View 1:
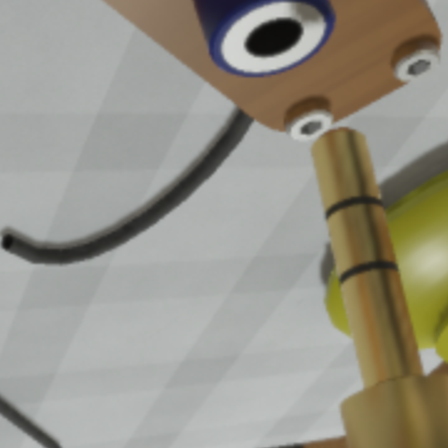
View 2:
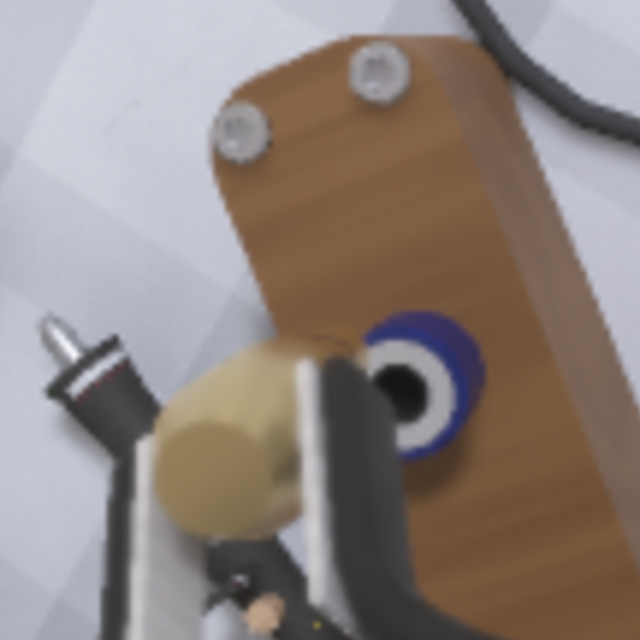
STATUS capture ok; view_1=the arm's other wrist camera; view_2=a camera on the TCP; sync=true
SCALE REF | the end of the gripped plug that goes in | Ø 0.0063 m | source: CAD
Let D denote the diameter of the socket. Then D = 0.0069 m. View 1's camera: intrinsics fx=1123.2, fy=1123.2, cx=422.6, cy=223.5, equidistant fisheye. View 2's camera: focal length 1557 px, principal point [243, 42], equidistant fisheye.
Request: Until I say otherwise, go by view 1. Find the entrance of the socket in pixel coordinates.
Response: [273, 37]

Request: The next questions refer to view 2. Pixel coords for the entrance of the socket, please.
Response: [398, 395]

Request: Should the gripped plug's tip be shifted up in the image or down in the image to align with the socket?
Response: down

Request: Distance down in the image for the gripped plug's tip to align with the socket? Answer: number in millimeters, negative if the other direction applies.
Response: 6

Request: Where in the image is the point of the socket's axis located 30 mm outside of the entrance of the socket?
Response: [318, 472]

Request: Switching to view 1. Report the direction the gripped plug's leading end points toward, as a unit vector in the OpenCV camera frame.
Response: [-0.23, -0.89, 0.39]

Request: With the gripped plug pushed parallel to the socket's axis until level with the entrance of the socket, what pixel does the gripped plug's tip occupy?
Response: [307, 61]

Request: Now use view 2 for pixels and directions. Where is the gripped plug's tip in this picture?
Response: [339, 356]

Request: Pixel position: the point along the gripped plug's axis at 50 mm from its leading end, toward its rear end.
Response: [225, 467]

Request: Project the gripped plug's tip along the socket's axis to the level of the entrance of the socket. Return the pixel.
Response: [367, 335]

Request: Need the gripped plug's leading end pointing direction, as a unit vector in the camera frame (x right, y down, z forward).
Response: [0.21, 0.05, 0.98]

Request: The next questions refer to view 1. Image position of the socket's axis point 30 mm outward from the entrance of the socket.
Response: [360, 270]

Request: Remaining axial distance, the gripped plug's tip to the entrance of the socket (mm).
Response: 11 mm

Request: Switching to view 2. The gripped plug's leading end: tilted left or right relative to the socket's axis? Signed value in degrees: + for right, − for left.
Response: -7

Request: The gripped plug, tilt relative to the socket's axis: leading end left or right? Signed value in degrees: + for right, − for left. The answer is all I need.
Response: -7

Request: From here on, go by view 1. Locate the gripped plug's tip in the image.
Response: [336, 137]

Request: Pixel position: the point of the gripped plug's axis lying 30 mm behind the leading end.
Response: [397, 394]

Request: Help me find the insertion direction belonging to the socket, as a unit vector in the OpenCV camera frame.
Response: [-0.35, -0.84, 0.42]

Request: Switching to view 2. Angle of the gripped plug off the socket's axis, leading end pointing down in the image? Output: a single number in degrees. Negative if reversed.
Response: 3

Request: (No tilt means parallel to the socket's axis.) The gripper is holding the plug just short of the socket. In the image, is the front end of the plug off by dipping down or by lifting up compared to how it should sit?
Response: down

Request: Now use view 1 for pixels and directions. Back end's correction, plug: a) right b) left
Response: a
